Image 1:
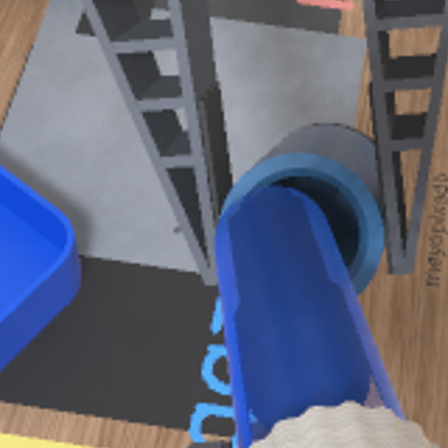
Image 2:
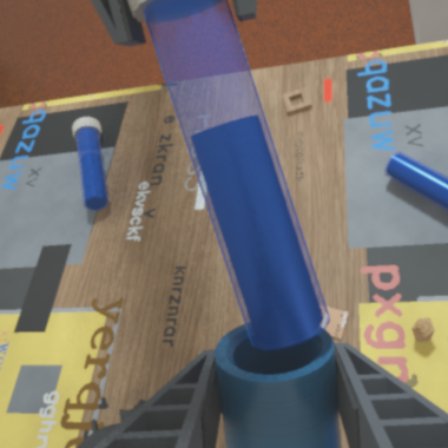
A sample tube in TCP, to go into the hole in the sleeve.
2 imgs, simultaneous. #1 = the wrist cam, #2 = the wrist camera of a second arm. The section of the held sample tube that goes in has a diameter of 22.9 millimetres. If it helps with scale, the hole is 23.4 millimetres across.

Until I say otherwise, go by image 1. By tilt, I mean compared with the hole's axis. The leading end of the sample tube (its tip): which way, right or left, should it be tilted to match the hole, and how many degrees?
Right, 13.3°
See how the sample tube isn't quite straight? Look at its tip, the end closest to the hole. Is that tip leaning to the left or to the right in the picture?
Left
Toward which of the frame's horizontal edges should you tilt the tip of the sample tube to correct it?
Toward the bottom edge
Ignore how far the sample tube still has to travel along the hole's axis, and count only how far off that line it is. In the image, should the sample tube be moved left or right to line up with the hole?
Right
